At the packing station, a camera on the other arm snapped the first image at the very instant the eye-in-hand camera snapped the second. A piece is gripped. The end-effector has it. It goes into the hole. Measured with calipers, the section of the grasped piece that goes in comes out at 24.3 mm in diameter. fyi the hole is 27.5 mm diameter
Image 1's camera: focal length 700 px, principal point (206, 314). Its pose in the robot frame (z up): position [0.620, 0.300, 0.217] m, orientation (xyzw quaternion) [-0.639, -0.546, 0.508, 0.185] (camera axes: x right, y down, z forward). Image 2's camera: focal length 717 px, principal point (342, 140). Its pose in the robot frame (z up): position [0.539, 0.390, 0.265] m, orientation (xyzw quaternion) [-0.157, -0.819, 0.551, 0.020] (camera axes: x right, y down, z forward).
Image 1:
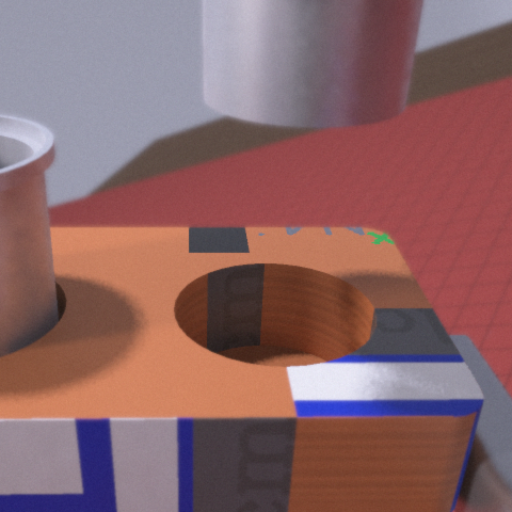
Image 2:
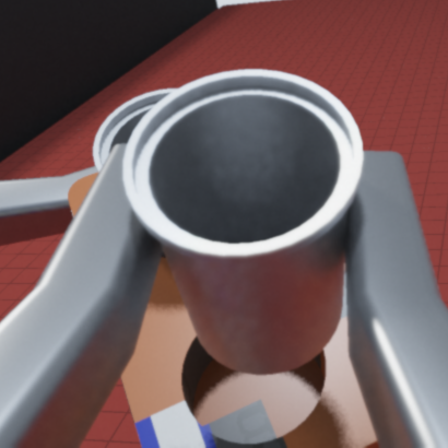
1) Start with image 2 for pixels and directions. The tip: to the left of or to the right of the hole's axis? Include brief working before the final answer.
Tip at (267, 302), hole at (254, 369)
Gap along the axis ≈ 27.2 mm
Pushed straight in, it lands at (278, 370)
Its miss has a component of 23.5 px to the right
Scale that way ≈ 5.34 px/mm
Offset = 23.5 / 5.34 = 4.4 mm
Answer: right
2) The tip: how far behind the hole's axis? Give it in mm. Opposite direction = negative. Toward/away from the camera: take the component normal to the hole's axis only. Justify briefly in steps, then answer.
Image 2: tip at (267, 302), hole at (254, 369)
Image 1: tip at (303, 99), hole at (274, 308)
Let g be the gap along the axis, d the offset away from image 2's camera, and s the offset to the right in image 2
s ≈ 4.4 mm
In image 2 it looks 9.5 mm out along the axis: 0.4 g + 0.91 d - 0.03 s = 9.5
In image 1 it looks 25.7 mm out along the axis: 0.86 g + 0.03 d + 0.5 s = 25.7
Solving: g = 27.4 mm, d = -1.4 mm
Answer: -1.4
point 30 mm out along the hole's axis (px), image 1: (290, 83)
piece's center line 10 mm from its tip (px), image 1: (310, 10)
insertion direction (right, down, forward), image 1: [-0.01, 0.86, 0.51]
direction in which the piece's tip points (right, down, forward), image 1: [-0.01, 0.86, 0.51]
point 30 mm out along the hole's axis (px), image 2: (237, 291)
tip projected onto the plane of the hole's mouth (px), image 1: (287, 294)
